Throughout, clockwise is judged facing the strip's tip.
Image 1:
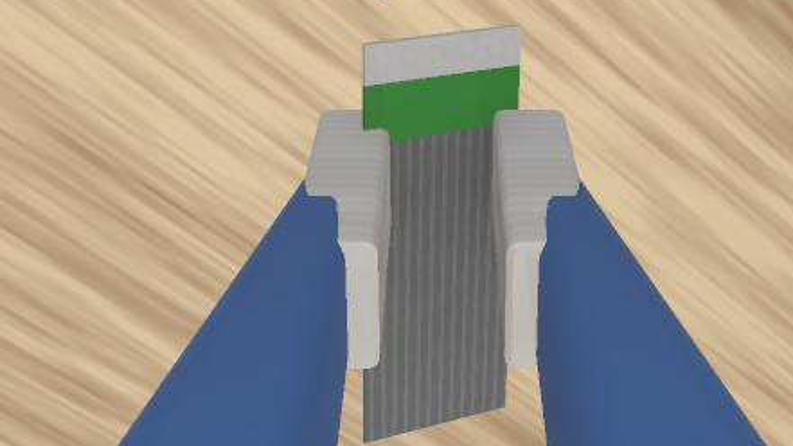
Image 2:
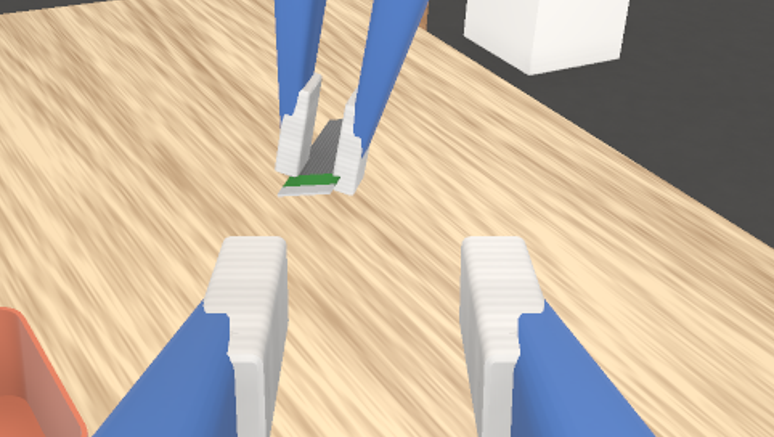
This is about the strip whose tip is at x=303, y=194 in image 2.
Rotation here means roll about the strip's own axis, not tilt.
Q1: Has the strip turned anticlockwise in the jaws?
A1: Yes
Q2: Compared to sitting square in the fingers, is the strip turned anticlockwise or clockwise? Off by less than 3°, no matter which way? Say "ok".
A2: Anticlockwise
